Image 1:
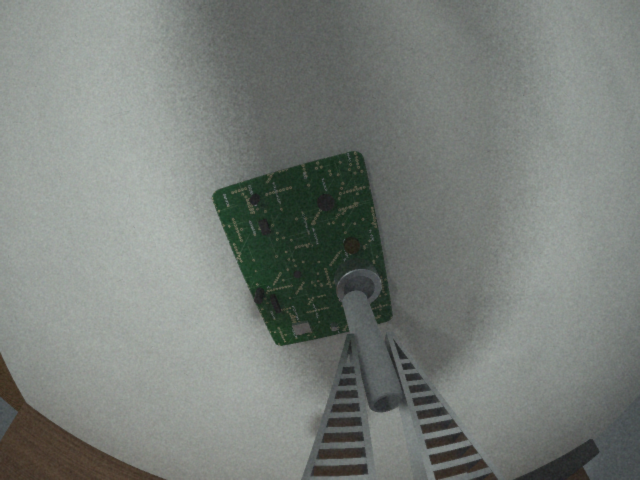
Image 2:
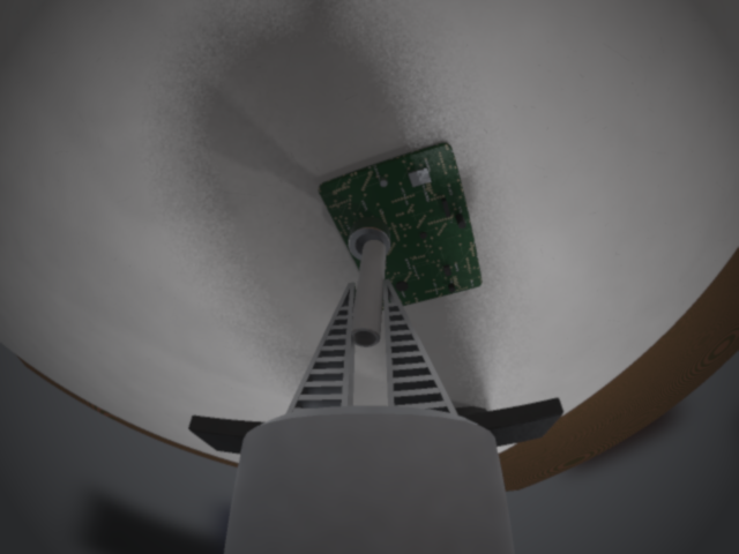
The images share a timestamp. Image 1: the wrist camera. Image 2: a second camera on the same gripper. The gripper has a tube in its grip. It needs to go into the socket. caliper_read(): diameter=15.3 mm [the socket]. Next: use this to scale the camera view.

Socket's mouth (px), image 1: [359, 289]
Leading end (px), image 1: [354, 301]
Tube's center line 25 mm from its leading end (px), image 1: [366, 337]
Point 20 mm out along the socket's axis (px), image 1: [367, 315]
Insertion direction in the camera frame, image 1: [-0.04, -0.38, 0.92]
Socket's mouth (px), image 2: [369, 245]
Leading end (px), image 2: [374, 249]
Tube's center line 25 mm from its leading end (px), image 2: [370, 282]
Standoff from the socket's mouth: 7 mm
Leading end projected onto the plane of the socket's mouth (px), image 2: [374, 242]
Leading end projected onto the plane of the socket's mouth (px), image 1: [352, 293]
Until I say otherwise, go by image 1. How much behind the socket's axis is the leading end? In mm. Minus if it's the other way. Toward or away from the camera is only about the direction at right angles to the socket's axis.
1
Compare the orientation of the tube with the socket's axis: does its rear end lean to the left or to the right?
Right
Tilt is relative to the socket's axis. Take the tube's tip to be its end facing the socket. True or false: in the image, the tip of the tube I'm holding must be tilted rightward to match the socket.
True
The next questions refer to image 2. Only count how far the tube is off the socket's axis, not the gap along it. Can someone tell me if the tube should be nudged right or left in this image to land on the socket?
It should be nudged left.
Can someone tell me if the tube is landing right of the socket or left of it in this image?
It's landing right of it.
